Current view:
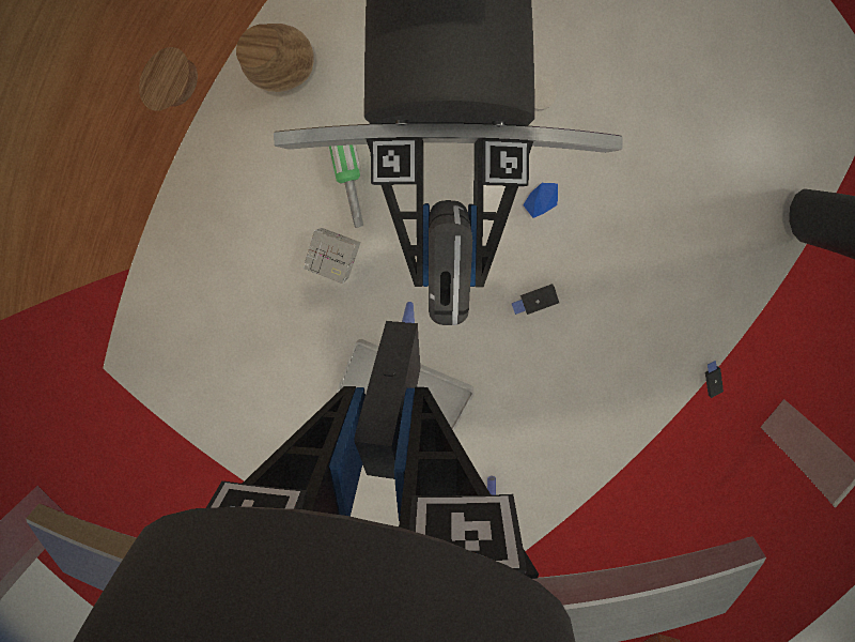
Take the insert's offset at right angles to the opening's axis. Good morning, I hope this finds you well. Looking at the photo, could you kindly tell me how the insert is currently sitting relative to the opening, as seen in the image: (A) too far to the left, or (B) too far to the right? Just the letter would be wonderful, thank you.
A
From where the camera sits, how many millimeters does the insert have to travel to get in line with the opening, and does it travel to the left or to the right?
11.2 mm, to the right
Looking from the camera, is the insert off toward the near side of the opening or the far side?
Near side
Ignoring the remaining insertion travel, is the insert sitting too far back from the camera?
No.
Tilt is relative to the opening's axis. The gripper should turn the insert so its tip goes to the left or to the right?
So the tip goes to the left.
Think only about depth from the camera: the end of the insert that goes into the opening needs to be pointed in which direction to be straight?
Away from the camera
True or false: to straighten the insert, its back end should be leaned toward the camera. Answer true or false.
true
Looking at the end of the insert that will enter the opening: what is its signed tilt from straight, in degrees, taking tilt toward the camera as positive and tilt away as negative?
11°
